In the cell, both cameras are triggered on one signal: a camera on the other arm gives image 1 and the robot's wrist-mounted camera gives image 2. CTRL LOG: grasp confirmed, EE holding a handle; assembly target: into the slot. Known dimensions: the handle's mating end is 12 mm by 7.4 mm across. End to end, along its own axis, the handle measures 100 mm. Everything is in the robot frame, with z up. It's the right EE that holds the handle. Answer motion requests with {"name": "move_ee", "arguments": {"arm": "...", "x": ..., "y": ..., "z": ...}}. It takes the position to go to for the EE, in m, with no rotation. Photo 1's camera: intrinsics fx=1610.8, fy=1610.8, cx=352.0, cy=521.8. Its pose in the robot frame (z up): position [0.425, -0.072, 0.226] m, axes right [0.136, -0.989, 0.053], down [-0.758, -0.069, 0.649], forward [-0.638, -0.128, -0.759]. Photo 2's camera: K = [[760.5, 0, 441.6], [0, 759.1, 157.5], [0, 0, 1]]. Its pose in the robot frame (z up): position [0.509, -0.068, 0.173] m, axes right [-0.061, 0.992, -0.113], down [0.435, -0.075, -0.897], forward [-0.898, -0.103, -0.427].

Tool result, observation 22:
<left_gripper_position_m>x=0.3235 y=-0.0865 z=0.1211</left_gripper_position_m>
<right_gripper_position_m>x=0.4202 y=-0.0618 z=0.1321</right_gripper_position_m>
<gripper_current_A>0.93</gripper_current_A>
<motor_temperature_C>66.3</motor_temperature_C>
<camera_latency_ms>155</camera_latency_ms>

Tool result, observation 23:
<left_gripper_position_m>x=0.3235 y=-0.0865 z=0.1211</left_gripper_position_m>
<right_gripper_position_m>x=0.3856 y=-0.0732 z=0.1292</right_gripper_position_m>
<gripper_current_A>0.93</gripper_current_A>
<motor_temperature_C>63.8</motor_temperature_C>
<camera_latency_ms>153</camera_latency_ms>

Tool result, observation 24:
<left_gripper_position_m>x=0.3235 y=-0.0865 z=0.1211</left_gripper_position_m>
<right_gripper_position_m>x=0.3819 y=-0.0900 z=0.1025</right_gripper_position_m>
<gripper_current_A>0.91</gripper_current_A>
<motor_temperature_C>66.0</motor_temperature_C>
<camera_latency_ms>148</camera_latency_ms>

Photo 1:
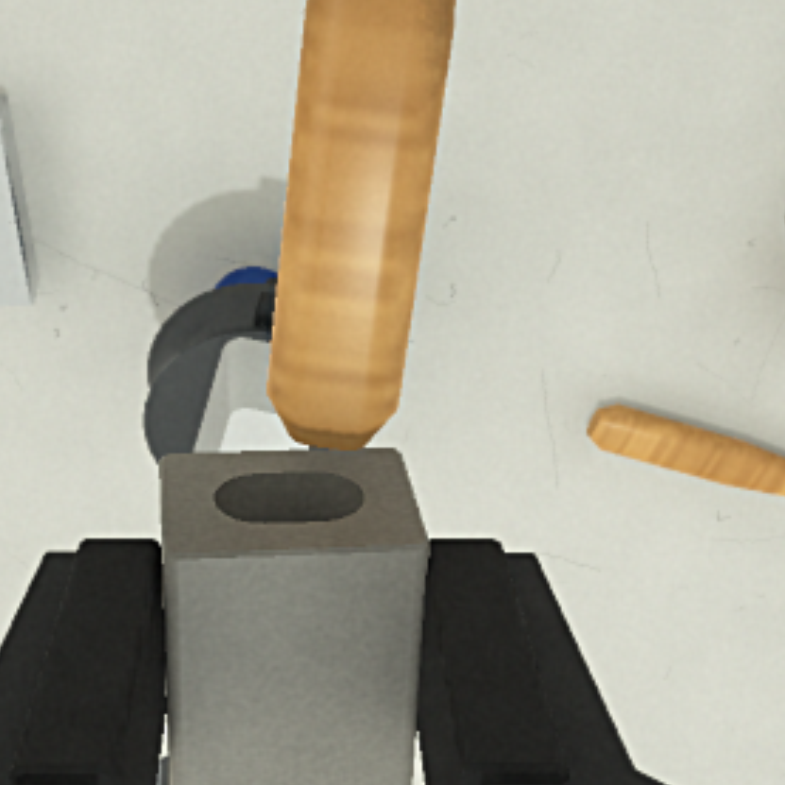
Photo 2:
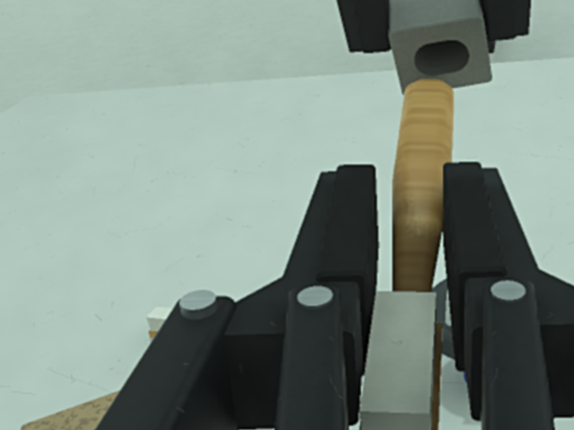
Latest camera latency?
148 ms

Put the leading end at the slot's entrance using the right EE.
{"name": "move_ee", "arguments": {"arm": "right", "x": 0.3797, "y": -0.0866, "z": 0.1087}}
